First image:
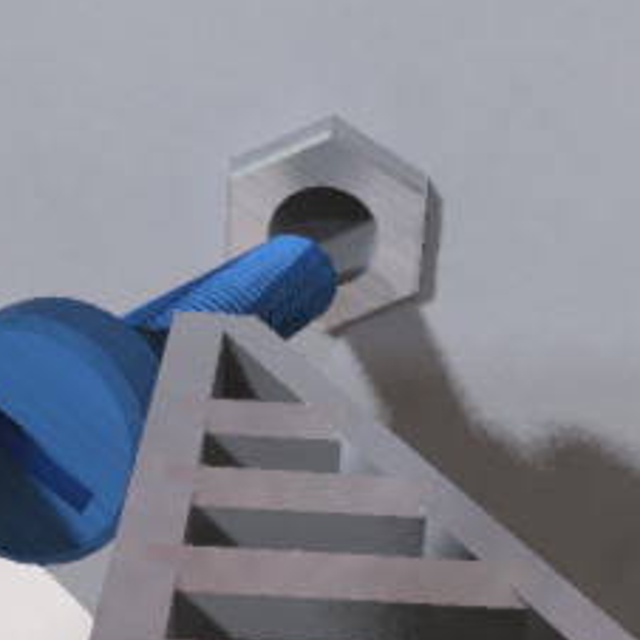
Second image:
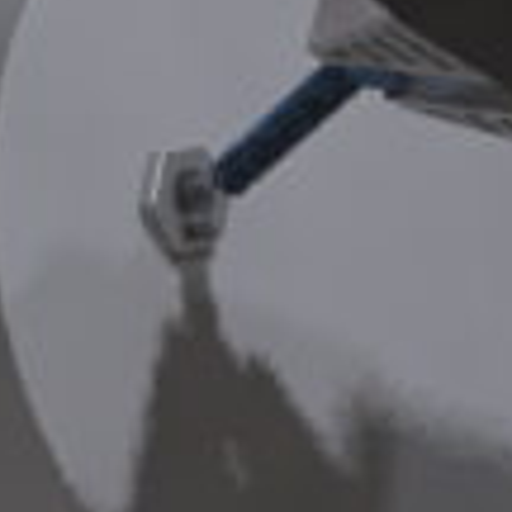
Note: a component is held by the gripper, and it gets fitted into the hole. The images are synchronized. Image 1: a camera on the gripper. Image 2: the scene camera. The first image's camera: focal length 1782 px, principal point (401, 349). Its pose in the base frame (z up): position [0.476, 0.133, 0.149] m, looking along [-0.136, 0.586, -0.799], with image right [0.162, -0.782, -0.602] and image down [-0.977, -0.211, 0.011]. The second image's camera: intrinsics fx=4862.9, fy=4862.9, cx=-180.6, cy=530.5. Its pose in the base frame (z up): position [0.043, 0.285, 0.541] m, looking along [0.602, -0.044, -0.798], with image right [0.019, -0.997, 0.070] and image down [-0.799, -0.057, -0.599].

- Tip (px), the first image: (294, 278)
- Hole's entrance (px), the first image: (323, 237)
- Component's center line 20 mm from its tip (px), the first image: (177, 350)
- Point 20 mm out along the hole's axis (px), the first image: (293, 390)
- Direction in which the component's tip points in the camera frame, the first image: [0.25, -0.22, 0.94]
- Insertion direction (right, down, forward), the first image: [0.05, -0.49, 0.87]
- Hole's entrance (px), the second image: (193, 196)
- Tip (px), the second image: (227, 178)
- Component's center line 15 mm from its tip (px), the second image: (288, 123)
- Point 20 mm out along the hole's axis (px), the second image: (298, 171)
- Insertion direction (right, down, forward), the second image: [-0.62, 0.10, 0.78]
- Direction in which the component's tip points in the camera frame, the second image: [-0.46, 0.41, 0.78]
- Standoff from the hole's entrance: 7.6 mm
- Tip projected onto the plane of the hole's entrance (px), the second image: (188, 187)
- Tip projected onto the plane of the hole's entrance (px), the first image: (306, 226)
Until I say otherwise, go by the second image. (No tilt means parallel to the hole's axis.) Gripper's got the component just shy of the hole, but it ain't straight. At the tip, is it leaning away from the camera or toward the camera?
Away
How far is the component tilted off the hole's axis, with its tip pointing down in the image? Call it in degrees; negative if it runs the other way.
20
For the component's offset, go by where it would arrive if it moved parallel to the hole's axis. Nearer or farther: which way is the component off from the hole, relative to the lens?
Nearer
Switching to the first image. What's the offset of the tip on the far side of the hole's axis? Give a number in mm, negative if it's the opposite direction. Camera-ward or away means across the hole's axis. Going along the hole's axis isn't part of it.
-0.5
